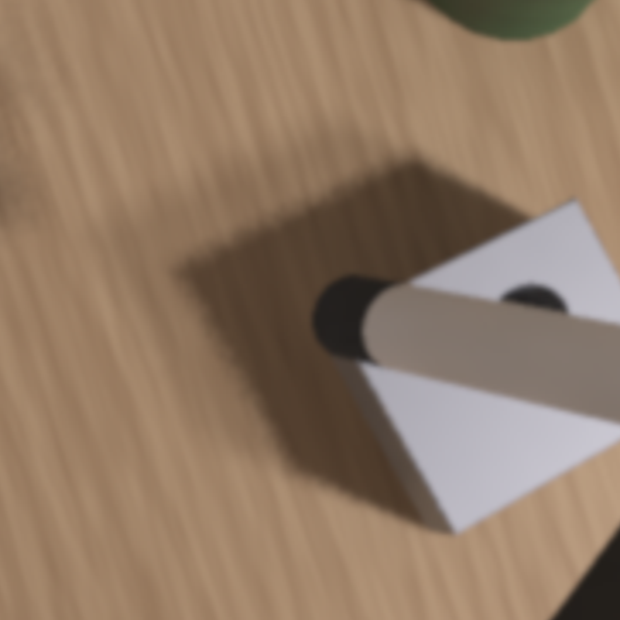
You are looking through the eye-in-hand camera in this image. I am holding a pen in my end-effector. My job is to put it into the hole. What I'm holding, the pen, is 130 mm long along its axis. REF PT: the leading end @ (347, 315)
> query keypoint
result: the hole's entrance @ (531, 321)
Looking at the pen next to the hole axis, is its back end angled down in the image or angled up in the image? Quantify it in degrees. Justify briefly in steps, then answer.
Leading end at (347, 315)
50 mm back along its center line: (588, 367)
If it were straight, that would be at (387, 276)
The difference has a component of 78.9 px down in the image
At about 9.42 px/mm, that's 78.9 / 9.42 = 8.4 mm
Its back end leans asin(8.4 / 50) = 10° that way, so its leading end points up in the image
Answer: Down, 10°

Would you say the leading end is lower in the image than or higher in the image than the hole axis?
Lower

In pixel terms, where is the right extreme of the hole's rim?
(570, 323)

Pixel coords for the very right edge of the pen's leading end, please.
(378, 315)

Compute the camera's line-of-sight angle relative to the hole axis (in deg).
10°

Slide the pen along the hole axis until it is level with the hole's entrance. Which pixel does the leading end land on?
(326, 335)
